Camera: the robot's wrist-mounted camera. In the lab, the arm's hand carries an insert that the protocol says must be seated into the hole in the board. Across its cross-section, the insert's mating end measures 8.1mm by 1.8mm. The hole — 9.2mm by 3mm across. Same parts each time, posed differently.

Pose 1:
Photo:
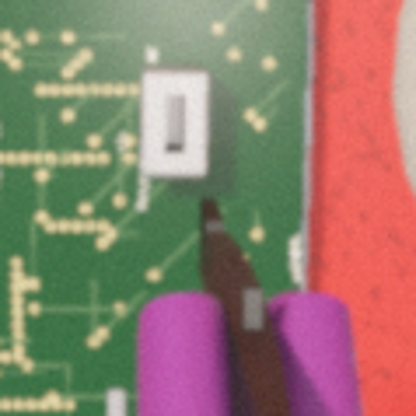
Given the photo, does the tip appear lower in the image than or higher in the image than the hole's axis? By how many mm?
0.0 mm
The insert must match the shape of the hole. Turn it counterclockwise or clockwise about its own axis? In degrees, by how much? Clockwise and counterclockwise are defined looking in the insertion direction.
0°
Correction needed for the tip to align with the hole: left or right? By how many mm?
0.0 mm
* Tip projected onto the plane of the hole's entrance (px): (175, 124)
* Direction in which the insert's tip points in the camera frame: [0.00, -0.23, 0.97]

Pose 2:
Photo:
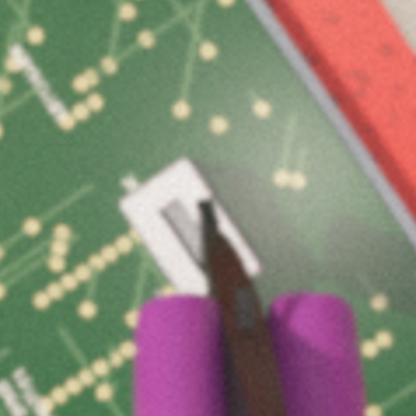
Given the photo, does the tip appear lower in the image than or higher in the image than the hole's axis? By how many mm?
0.7 mm higher
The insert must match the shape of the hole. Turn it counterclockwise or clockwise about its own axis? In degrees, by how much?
30° counterclockwise
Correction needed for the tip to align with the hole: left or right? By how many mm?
2.4 mm left
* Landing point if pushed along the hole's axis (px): (210, 230)
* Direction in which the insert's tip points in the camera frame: [0.00, -0.23, 0.97]

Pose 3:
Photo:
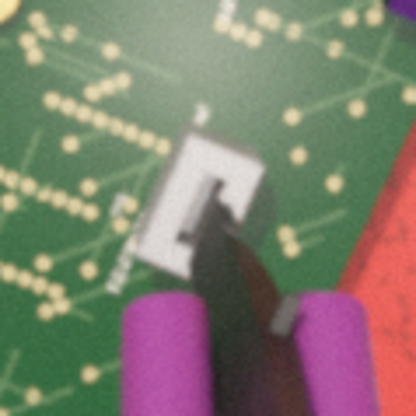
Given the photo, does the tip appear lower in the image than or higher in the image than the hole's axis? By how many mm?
0.4 mm lower
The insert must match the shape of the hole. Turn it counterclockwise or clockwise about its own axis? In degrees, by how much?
0°
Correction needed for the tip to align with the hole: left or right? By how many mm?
0.4 mm left
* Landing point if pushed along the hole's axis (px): (203, 214)
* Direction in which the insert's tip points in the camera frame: [0.00, -0.23, 0.97]

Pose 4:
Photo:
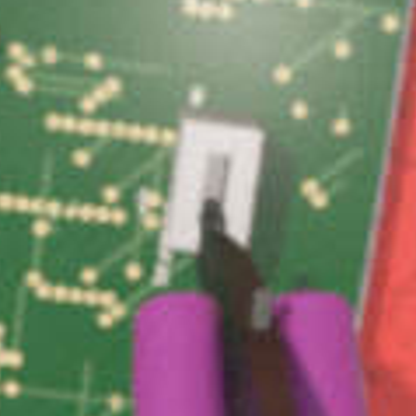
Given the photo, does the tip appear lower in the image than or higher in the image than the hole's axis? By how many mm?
1.6 mm lower
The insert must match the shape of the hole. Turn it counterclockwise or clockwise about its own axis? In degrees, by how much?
1° clockwise
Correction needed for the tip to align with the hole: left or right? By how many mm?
1.3 mm right
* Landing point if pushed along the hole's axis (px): (203, 202)
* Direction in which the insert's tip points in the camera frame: [0.00, -0.23, 0.97]

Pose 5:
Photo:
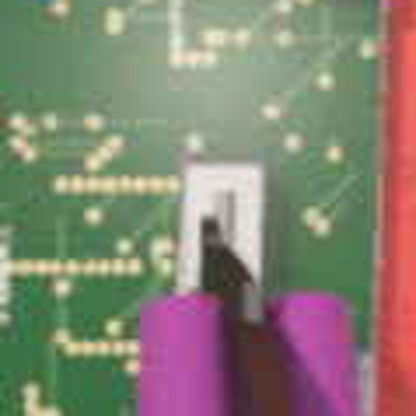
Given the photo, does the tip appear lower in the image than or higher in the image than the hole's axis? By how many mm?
2.1 mm higher
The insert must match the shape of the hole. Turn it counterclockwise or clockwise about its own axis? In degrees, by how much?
0°
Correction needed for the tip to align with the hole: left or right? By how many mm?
3.8 mm right
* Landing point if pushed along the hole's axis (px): (193, 211)
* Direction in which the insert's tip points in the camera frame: [0.00, -0.19, 0.98]

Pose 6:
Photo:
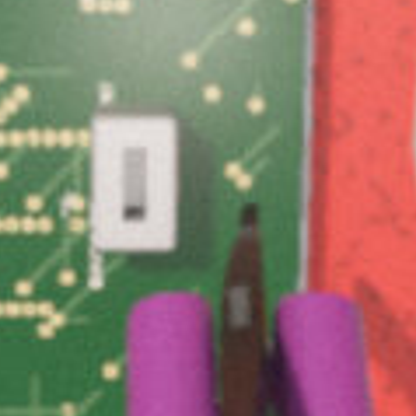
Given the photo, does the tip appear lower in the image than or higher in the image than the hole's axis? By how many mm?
3.4 mm lower
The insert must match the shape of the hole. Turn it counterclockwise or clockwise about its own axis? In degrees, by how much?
5° clockwise
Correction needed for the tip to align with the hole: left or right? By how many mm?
12.8 mm left
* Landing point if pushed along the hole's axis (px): (241, 212)
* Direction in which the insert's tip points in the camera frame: [0.11, -0.22, 0.97]

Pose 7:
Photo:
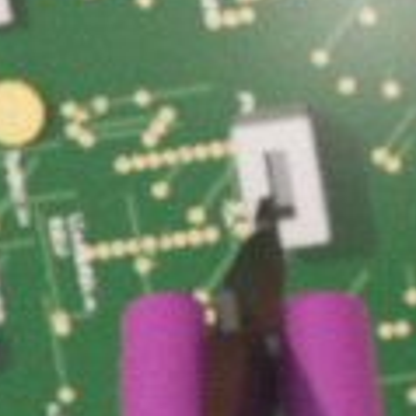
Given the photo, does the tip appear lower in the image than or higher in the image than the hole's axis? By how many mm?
0.3 mm lower
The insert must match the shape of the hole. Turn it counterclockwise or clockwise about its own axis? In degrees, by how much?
0°
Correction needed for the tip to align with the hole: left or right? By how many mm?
0.1 mm right
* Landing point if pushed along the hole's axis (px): (279, 187)
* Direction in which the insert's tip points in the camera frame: [0.16, -0.24, 0.96]

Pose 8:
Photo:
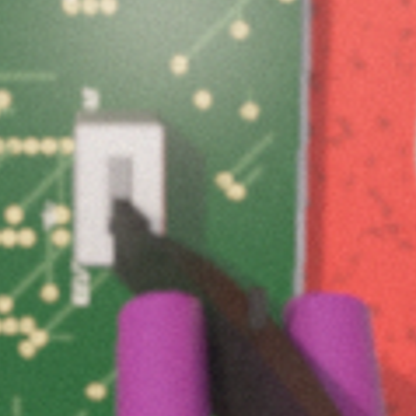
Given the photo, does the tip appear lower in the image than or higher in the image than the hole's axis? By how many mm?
3.7 mm lower
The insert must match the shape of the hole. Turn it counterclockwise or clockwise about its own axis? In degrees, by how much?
0°
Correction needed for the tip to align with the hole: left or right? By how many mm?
0.1 mm right
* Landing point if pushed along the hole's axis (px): (118, 228)
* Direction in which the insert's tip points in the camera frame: [-0.20, -0.23, 0.95]
